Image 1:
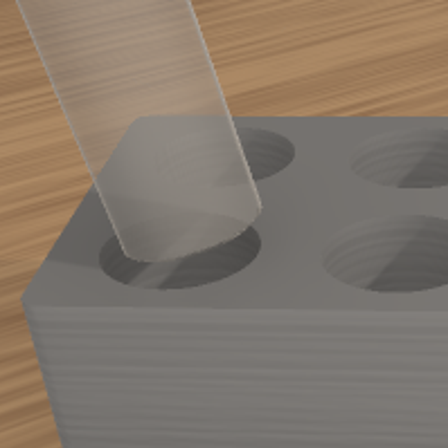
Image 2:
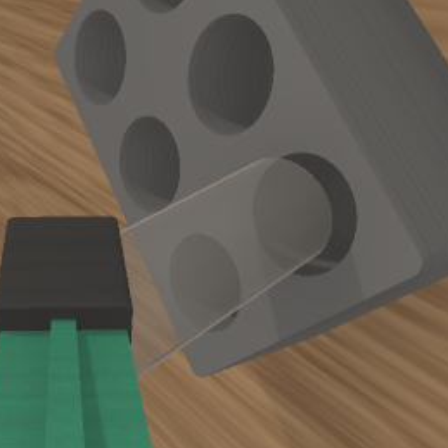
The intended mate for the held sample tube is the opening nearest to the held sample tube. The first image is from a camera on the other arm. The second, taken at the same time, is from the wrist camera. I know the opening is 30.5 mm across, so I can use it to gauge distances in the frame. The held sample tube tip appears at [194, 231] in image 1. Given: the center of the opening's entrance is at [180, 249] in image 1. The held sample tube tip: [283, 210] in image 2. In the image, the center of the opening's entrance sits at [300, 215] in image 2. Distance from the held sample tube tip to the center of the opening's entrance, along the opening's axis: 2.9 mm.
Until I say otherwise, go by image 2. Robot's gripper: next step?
Swing the held sample tube's rear end 13 degrees toward the top of the picture, pivoting on its tip. Move the held sample tube 2.2 mm toward the bottom of the picture and 2.3 mm nearer to the camera. Then guide it straight in.
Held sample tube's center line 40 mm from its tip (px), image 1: [110, 15]
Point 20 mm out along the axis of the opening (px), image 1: [162, 148]
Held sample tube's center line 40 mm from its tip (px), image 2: [171, 276]
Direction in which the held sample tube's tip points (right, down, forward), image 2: [0.76, -0.42, 0.49]
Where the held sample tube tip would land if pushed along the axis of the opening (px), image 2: [291, 208]
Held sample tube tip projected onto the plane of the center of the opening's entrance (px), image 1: [196, 245]
